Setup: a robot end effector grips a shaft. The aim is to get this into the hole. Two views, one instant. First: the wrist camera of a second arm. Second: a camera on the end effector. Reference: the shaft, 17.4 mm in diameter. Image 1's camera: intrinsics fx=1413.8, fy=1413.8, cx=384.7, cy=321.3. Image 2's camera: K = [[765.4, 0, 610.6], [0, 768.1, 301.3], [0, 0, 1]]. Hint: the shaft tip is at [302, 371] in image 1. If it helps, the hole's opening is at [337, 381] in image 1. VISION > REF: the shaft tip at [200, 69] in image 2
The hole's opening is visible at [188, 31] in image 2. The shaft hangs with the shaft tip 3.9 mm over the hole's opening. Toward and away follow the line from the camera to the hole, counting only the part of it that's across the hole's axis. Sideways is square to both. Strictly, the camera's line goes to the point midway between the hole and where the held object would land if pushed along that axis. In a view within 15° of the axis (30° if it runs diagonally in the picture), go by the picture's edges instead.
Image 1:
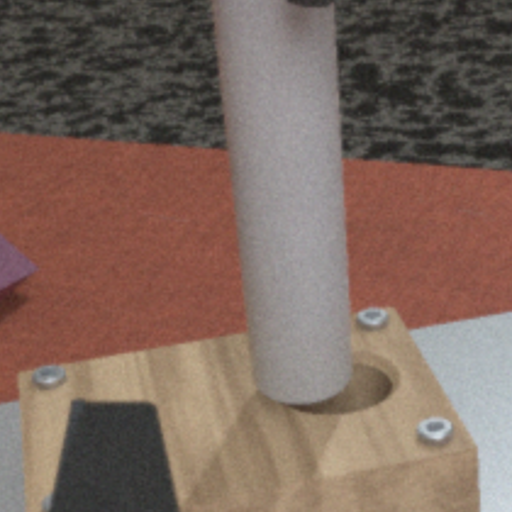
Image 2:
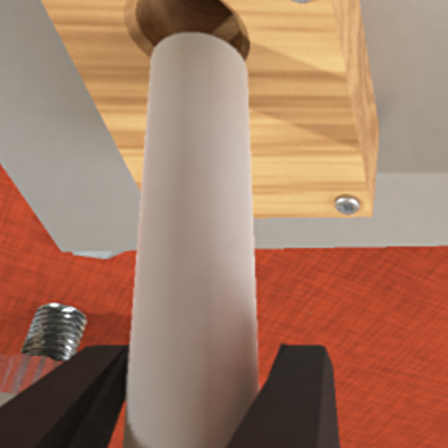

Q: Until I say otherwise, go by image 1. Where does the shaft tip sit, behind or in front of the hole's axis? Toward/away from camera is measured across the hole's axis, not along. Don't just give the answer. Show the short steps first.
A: Image 1: tip at [302, 371], hole at [337, 381]
Image 2: tip at [200, 69], hole at [188, 31]
Let g be the gap along the axis, d the offset away from image 1's camera, and s the offset to the right in image 1
s ≈ -5.8 mm
In image 1 it looks 2.3 mm out along the axis: 0.87 g + 0.5 d + 0.01 s = 2.3
In image 2 it looks 4.0 mm across the axis (right is positive): -0.94 d - 0.34 s = 4.0
Solving: g = 4.0 mm, d = -2.2 mm
Answer: in front

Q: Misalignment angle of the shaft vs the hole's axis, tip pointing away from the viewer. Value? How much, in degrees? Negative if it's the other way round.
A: 9

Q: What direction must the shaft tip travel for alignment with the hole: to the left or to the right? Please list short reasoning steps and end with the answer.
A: Tip at [302, 371], hole at [337, 381]
Gap along the axis ≈ 3.9 mm
Pushed straight in, it lands at [304, 390]
Its miss has a component of 33.2 px to the left
Scale that way ≈ 5.73 px/mm
Offset = 33.2 / 5.73 = 5.8 mm
Answer: right
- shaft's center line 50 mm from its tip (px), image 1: [281, 114]
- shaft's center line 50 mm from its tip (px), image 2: [197, 255]
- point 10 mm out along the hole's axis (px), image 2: [178, 62]
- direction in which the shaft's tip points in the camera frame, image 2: [-0.28, -0.79, 0.54]
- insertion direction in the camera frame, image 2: [-0.12, -0.80, 0.58]
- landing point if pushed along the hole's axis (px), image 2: [203, 57]
